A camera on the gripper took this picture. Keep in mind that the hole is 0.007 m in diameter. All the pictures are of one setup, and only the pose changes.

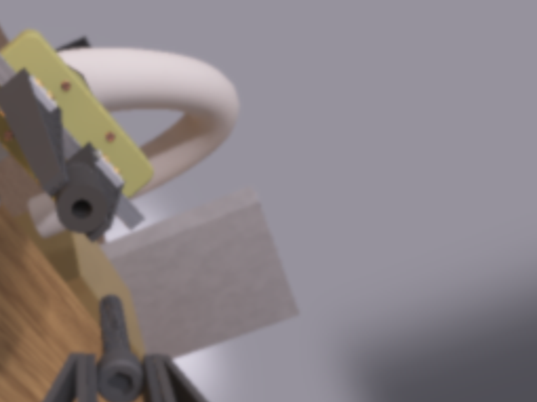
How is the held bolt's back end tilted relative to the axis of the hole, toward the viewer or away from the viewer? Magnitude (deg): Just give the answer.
toward, 5°
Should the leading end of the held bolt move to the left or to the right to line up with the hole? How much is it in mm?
left, 1.0 mm

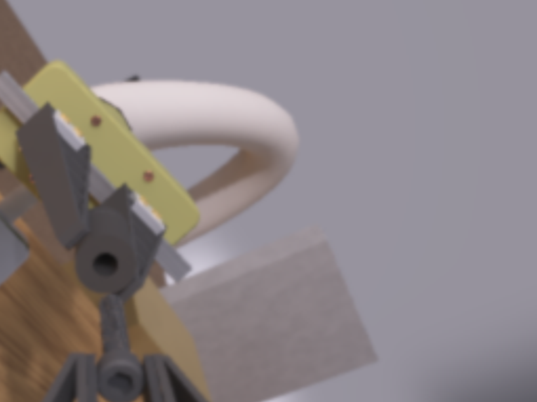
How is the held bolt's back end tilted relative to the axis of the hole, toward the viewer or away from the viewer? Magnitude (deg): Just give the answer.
0°
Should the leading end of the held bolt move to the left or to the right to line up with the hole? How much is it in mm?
0.0 mm
